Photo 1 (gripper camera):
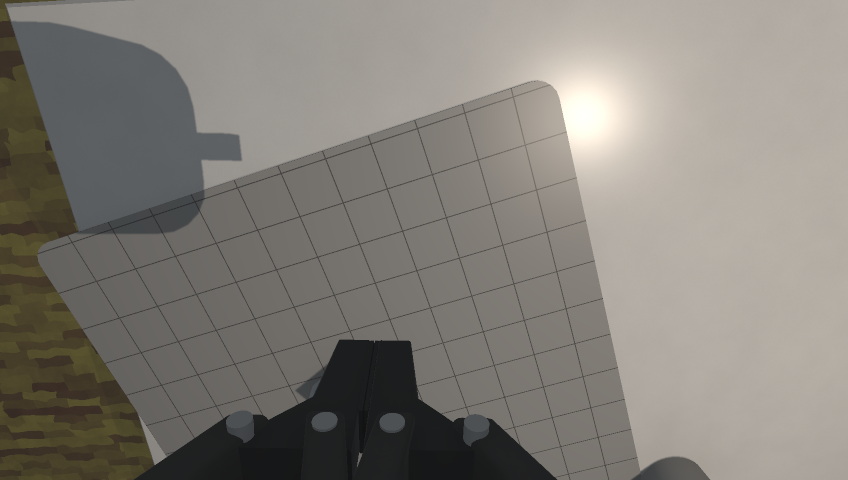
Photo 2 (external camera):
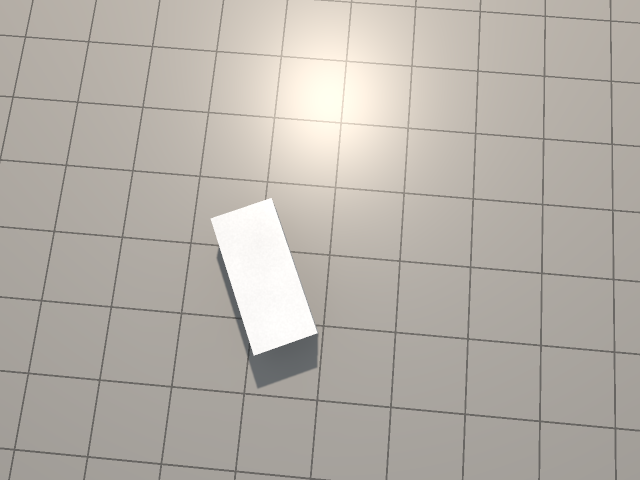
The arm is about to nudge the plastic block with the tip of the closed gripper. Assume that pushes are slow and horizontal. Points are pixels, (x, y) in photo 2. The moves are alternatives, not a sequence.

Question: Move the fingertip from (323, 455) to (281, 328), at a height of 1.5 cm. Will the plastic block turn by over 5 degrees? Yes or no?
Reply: No

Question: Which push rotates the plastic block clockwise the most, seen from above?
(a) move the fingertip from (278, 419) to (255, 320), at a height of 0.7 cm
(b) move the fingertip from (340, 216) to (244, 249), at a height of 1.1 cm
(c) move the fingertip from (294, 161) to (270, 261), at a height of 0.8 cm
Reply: (a)
